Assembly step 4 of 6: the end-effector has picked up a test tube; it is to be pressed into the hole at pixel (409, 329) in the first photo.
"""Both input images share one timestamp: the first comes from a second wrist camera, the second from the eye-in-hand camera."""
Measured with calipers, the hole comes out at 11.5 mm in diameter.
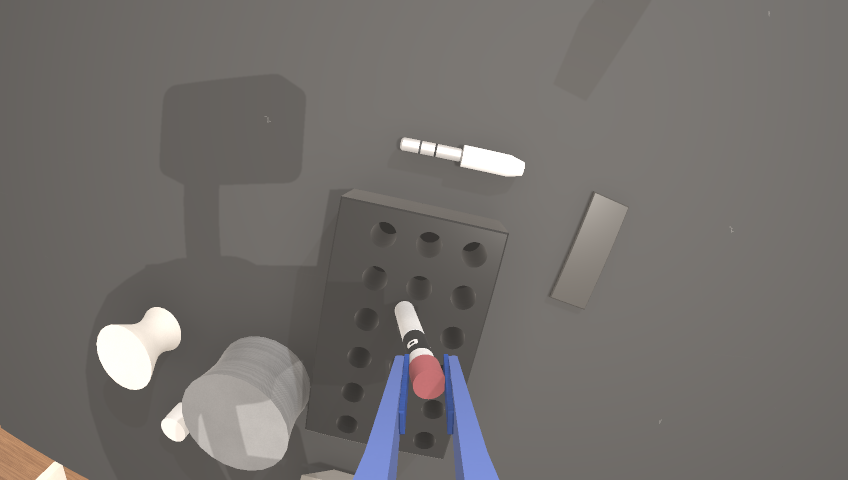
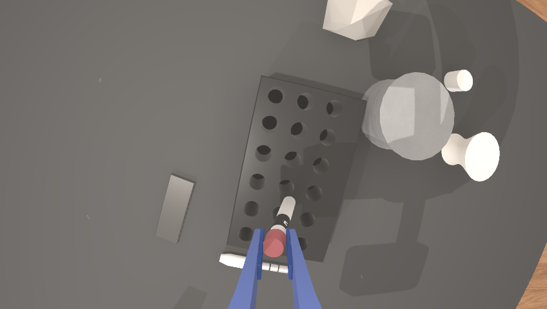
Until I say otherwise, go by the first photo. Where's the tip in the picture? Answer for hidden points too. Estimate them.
(404, 309)

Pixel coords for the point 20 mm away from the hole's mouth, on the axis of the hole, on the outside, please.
(407, 347)

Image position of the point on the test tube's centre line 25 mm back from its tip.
(411, 330)

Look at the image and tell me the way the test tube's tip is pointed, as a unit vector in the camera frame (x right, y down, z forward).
[-0.15, -0.20, 0.97]

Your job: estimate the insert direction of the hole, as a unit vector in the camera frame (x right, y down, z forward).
[0.04, -0.21, 0.98]

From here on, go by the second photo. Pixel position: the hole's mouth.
(285, 187)

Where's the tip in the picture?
(289, 201)

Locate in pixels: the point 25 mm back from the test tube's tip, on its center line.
(284, 214)

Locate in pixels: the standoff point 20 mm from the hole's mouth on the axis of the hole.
(287, 196)

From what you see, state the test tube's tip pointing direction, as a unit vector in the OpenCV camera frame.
[0.17, -0.17, 0.97]

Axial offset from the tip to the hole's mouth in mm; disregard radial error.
0.9 mm

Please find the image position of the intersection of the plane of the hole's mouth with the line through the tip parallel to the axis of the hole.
(289, 201)

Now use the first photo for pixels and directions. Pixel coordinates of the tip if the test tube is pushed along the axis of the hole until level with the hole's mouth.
(404, 308)

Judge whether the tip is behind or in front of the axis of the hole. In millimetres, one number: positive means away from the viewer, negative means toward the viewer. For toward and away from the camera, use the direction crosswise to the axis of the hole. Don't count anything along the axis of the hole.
-9.3

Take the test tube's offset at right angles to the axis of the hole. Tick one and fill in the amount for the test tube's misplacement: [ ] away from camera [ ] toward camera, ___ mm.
Toward camera, 9.3 mm

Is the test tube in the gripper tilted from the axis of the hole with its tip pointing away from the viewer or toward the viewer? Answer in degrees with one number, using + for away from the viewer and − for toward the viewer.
+3

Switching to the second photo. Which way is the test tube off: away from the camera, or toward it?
away

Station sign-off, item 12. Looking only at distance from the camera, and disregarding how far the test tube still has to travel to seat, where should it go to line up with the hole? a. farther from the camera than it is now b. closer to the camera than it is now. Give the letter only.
b
